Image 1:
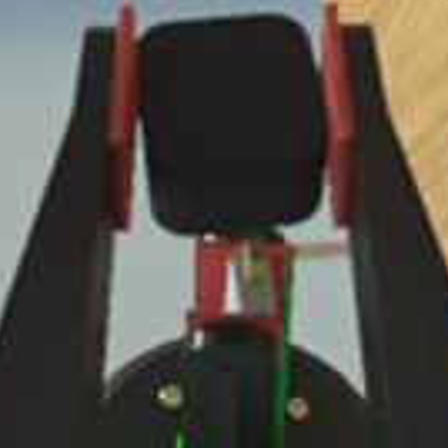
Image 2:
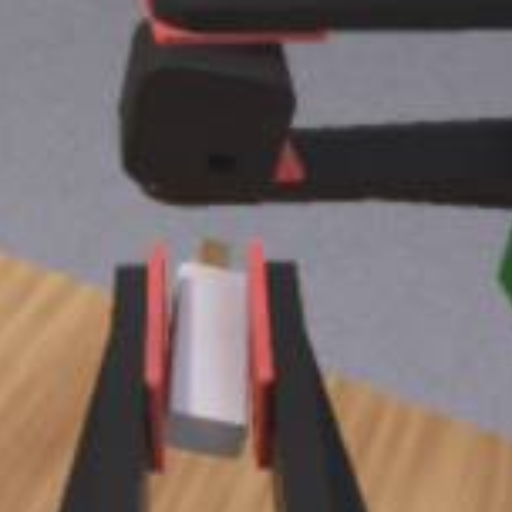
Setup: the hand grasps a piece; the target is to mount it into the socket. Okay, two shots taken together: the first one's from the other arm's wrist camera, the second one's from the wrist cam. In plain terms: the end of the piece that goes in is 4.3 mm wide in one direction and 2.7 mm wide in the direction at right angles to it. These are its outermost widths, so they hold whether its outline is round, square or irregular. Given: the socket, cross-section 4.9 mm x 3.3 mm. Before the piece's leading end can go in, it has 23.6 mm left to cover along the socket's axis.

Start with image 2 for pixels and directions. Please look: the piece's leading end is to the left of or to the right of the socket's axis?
left
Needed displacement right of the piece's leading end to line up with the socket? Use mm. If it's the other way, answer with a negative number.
+3.0
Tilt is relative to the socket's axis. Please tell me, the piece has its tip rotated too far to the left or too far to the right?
Too far to the right.
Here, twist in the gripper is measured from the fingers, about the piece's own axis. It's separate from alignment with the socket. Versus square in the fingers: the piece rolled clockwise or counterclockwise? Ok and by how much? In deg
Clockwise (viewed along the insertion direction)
Unclear from this view: somewhere between 24 deg clockwise and 6 deg counterclockwise. A closer look or another angle would help.
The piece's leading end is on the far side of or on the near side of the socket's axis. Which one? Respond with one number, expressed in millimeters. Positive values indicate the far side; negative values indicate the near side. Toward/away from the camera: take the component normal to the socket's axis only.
-1.7
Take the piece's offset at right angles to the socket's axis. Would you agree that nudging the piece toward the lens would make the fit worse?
Yes
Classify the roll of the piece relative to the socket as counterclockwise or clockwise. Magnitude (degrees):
Hard to tell from this view: probably between 20 deg clockwise and 10 deg counterclockwise. I'd look again from closer, or from another side.
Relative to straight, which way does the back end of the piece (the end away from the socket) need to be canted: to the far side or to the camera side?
Far side
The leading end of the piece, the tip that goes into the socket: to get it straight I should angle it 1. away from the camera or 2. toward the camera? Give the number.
2
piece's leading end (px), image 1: (256, 249)
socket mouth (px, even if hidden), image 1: (268, 175)
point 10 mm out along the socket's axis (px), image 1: (266, 216)
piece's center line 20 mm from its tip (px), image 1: (248, 304)
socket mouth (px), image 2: (221, 163)
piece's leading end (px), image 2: (213, 247)
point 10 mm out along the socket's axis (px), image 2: (227, 199)
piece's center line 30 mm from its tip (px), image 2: (206, 382)
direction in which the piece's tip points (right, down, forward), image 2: [0.02, -0.60, 0.80]
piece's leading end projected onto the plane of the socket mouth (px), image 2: (201, 158)
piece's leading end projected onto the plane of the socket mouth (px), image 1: (261, 156)
